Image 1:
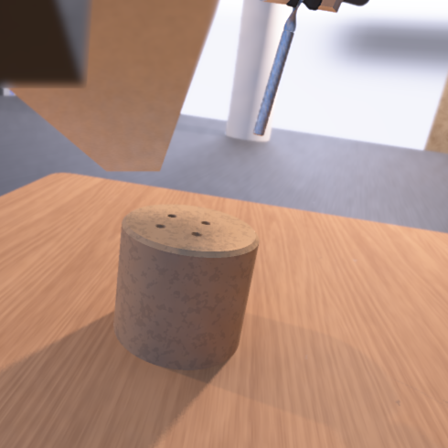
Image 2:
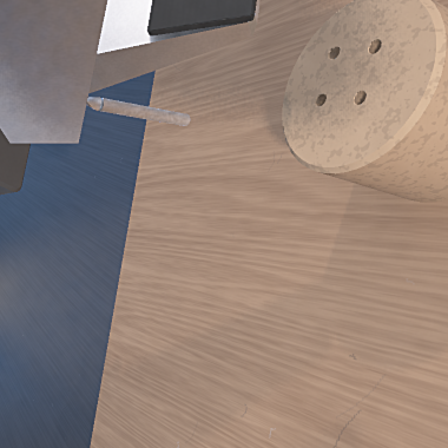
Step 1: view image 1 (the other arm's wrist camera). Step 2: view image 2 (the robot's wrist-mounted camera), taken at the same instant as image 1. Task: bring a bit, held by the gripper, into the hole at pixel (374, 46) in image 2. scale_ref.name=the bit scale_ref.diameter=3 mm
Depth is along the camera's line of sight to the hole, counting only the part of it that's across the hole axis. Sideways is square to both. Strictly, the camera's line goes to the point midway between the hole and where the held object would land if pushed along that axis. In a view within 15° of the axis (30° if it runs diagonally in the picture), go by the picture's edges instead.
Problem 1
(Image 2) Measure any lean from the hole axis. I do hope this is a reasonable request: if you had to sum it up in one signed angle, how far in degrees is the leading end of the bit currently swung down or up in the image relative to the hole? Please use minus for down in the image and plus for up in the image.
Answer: +4.9°
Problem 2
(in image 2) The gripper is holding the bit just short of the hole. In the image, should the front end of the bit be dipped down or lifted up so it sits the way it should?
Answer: down
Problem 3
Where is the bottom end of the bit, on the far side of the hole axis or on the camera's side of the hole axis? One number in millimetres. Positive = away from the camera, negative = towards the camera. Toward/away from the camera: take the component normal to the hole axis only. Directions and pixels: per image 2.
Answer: +12
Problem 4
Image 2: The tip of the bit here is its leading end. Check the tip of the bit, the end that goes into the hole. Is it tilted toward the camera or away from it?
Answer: Away from it
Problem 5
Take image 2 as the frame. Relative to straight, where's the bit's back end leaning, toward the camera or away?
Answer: It's leaning toward the camera.
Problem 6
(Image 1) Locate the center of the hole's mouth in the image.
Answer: (172, 215)
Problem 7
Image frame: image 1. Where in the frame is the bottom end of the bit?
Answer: (258, 135)
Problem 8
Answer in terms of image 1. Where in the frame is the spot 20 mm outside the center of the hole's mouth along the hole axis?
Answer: (179, 159)
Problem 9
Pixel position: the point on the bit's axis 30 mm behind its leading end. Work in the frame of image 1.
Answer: (294, 11)
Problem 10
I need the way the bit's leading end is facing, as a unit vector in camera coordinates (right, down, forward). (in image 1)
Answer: [-0.22, 0.93, 0.30]
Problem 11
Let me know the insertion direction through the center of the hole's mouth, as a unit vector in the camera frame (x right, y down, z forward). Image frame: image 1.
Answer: [-0.11, 0.94, 0.32]
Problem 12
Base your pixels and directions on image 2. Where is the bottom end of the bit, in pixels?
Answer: (187, 120)
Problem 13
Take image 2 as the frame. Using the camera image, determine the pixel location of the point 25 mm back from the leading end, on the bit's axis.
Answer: (102, 104)
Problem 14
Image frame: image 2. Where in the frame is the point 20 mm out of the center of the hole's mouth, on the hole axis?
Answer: (316, 19)
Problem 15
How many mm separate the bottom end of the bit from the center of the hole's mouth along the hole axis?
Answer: 34 mm
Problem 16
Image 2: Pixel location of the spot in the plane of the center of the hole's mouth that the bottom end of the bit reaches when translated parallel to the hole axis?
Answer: (284, 151)
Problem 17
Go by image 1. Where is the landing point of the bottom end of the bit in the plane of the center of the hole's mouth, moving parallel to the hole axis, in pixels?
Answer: (236, 253)
